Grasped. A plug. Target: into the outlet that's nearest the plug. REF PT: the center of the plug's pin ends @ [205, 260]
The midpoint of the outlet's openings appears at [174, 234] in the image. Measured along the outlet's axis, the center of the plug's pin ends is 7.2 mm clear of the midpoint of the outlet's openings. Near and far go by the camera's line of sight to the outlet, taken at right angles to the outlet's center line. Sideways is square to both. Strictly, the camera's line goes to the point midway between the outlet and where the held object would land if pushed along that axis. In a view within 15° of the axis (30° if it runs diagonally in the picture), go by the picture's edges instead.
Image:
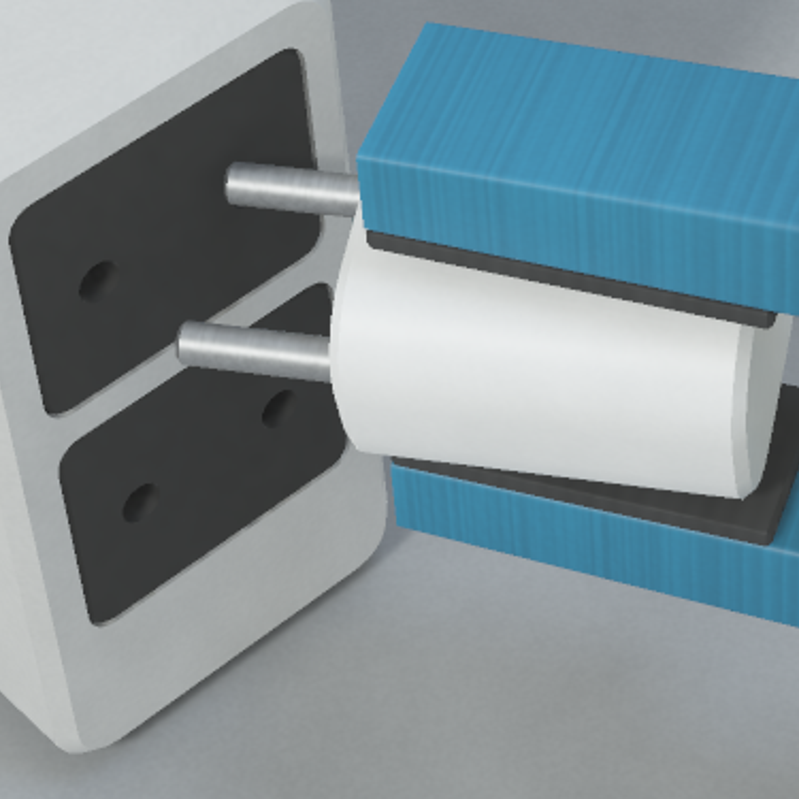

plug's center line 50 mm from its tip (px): [703, 318]
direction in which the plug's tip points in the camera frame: [-0.98, -0.11, 0.18]
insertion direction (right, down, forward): [-0.69, -0.49, 0.53]
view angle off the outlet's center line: 52°
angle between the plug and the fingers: 6°
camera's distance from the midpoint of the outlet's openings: 35.0 cm
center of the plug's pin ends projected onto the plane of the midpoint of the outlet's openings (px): [160, 224]
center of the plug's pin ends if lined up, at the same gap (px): [219, 270]
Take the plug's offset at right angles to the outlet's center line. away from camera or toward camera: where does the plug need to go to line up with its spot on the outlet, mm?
away from camera, 3 mm
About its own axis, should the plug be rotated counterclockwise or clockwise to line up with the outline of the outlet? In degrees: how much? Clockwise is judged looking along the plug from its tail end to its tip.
clockwise, 12°
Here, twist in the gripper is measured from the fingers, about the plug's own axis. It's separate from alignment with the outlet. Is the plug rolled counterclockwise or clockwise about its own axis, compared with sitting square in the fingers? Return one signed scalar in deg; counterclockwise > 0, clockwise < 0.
12
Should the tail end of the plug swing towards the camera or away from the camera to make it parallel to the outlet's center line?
towards
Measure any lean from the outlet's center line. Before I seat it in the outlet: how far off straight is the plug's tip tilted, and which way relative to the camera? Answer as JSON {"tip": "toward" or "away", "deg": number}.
{"tip": "toward", "deg": 17}
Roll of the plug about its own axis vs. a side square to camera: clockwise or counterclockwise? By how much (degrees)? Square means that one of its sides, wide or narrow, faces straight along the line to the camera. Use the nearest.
clockwise, 32°
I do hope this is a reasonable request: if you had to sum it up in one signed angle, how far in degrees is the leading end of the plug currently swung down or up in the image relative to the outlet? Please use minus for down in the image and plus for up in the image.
-31°
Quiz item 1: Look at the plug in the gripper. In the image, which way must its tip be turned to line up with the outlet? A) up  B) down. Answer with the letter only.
A
